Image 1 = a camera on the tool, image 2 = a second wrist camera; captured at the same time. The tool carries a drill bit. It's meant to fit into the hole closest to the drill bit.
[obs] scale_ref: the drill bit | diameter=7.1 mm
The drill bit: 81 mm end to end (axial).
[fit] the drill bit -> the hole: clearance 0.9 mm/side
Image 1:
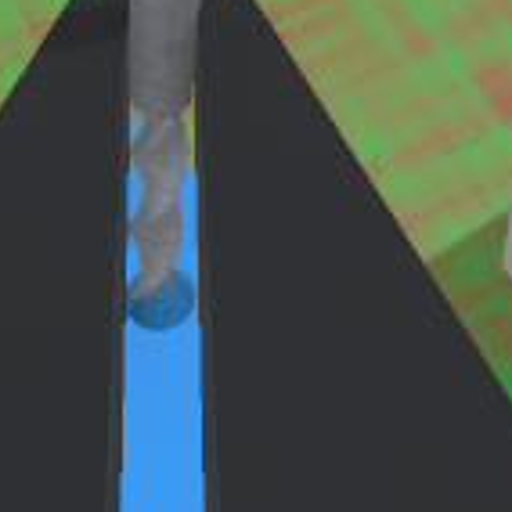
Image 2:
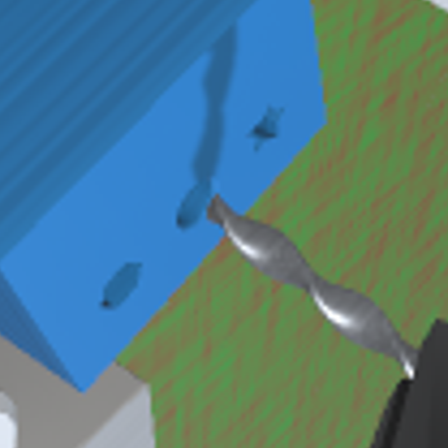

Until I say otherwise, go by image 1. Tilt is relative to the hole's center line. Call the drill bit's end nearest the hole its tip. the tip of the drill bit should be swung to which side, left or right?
right
